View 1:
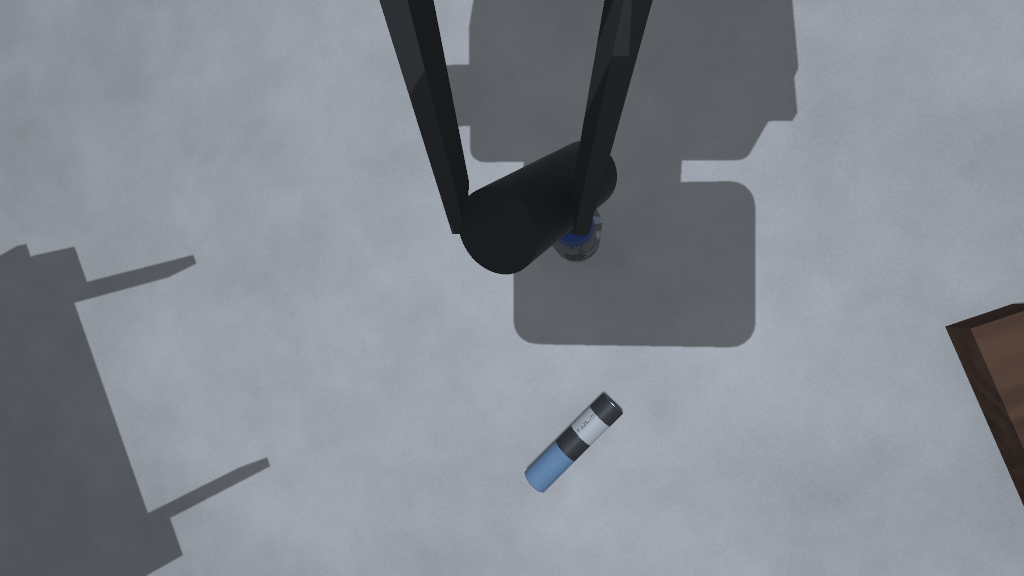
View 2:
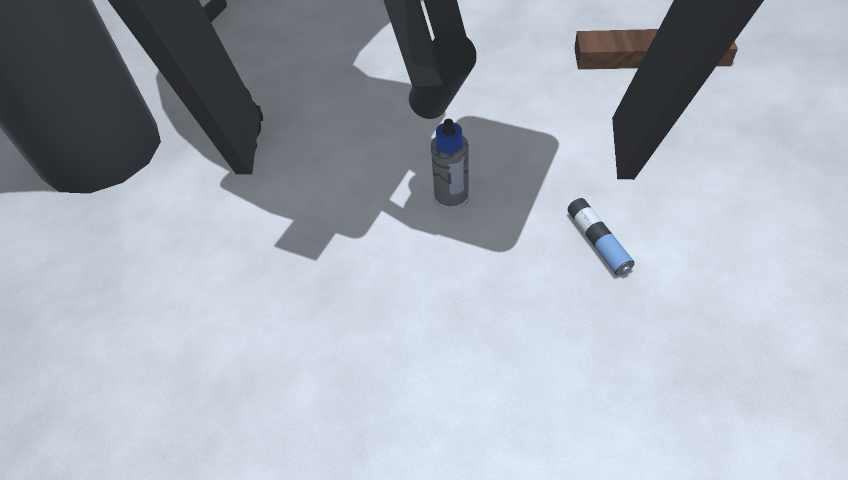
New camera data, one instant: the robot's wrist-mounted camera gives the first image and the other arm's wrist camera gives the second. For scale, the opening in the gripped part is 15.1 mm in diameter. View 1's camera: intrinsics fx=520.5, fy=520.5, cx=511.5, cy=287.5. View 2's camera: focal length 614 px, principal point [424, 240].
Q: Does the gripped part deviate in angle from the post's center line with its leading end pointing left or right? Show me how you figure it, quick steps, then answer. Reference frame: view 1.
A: Leading end at [584, 174]
30 mm back along its center line: [538, 205]
If it were straight, that would be at [583, 144]
The difference has a component of 46.6 px left
At about 4.36 px/mm, that's 46.6 / 4.36 = 10.7 mm
Its back end leans asin(10.7 / 30) = 21° that way, so its leading end points right
Final answer: Right

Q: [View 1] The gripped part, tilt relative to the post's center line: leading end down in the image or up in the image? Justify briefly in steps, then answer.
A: Leading end at [584, 174]
30 mm back along its center line: [538, 205]
If it were straight, that would be at [583, 144]
The difference has a component of 54.6 px down in the image
At about 4.33 px/mm, that's 54.6 / 4.33 = 12.6 mm
Its back end leans asin(12.6 / 30) = 25° that way, so its leading end points up in the image
Final answer: Up

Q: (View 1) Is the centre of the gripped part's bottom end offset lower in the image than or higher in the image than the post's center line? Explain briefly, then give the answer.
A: Leading end at [584, 174], post at [571, 219]
Gap along the axis ≈ 6.6 mm
Pushed straight on, it lands at [585, 180]
Its miss has a component of 39.3 px up in the image
Scale that way ≈ 3.39 px/mm
Offset = 39.3 / 3.39 = 11.6 mm
Final answer: Higher

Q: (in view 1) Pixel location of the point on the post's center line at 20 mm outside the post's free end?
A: [568, 208]

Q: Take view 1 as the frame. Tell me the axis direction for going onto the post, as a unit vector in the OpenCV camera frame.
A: [0.15, 0.01, 0.99]

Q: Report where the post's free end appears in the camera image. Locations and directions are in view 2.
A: [448, 121]

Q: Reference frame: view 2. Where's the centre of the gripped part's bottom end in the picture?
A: [428, 99]

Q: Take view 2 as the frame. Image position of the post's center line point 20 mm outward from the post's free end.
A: [447, 86]

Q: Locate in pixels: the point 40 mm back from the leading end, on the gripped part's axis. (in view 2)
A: [447, 64]

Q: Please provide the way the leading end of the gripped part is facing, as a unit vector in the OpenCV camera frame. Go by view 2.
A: [-0.19, 0.14, 0.97]

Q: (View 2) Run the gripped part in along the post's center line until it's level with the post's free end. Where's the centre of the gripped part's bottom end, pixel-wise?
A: [429, 110]

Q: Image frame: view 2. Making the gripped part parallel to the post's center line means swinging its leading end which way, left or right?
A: Right

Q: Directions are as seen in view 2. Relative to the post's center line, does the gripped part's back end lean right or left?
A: Right

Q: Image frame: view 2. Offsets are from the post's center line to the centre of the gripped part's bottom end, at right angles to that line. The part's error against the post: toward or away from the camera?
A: Away
